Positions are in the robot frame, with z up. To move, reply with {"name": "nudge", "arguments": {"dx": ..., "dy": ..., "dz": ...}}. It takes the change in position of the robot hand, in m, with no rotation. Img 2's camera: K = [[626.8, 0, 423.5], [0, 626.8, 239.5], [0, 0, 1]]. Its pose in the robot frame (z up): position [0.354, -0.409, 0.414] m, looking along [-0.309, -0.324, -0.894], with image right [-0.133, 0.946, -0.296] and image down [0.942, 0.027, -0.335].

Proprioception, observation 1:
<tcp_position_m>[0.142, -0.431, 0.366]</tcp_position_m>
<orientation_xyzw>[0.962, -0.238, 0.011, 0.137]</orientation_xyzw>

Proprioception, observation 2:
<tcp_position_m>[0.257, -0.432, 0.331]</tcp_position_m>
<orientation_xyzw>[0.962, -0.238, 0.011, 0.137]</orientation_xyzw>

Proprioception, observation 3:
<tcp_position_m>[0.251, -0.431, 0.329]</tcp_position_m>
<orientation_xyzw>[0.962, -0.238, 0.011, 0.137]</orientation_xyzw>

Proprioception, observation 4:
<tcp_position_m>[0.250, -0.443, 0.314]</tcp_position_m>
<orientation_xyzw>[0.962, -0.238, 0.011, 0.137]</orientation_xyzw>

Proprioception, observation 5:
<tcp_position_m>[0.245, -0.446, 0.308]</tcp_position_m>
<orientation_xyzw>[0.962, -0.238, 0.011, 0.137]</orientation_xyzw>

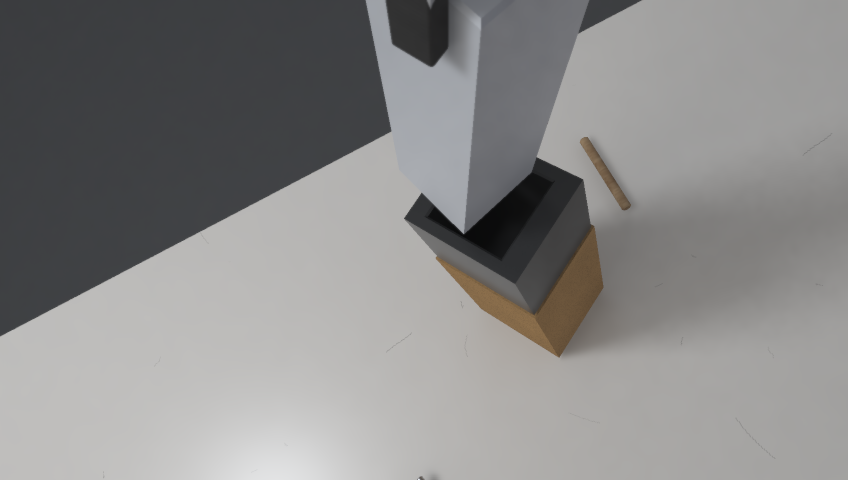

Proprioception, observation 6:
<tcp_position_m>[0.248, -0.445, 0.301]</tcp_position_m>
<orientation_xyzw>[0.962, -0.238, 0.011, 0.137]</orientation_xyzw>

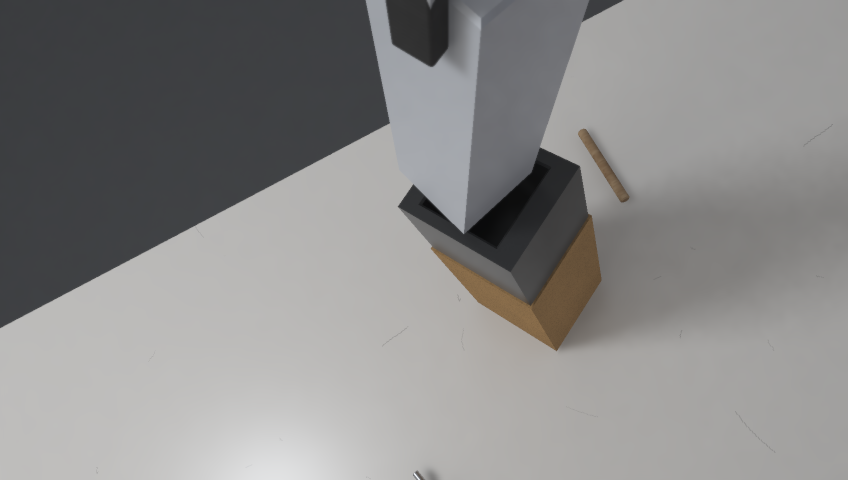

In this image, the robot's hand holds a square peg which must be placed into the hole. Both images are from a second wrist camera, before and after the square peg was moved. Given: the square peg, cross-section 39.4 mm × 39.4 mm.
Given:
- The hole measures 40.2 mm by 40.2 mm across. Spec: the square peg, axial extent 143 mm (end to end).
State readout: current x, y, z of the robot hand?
[0.248, -0.445, 0.301]
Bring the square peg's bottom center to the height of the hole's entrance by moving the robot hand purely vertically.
{"name": "nudge", "arguments": {"dx": 0.000, "dy": 0.000, "dz": -0.009}}
